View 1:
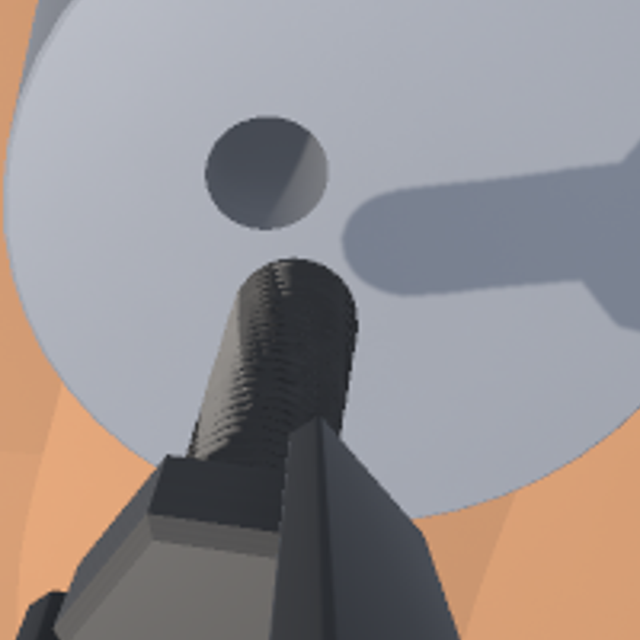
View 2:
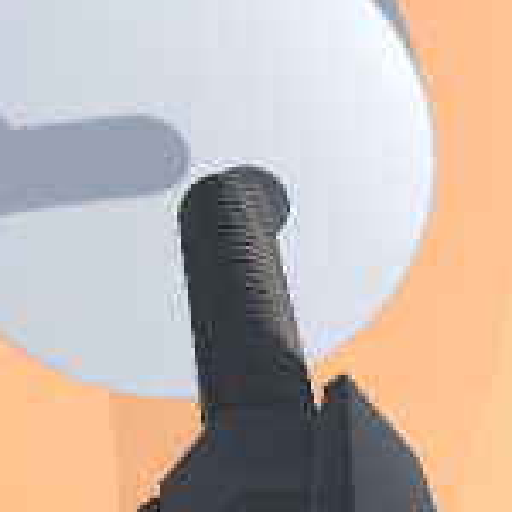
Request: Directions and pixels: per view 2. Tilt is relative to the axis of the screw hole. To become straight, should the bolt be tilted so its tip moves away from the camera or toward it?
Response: It should be tilted so its tip moves away from the camera.
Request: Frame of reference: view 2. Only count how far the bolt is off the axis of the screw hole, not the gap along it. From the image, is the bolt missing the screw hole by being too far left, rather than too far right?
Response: Yes
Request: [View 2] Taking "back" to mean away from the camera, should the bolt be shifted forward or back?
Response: back
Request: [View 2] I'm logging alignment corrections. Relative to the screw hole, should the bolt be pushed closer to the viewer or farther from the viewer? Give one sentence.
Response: It should be pushed farther from the viewer.
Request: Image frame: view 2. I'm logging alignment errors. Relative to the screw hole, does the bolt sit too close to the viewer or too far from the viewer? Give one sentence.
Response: It sits too close to the viewer.
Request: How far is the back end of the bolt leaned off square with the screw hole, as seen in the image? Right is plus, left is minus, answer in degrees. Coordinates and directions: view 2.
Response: 8°
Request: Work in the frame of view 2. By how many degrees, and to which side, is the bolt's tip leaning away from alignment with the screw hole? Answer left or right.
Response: 8 degrees, left
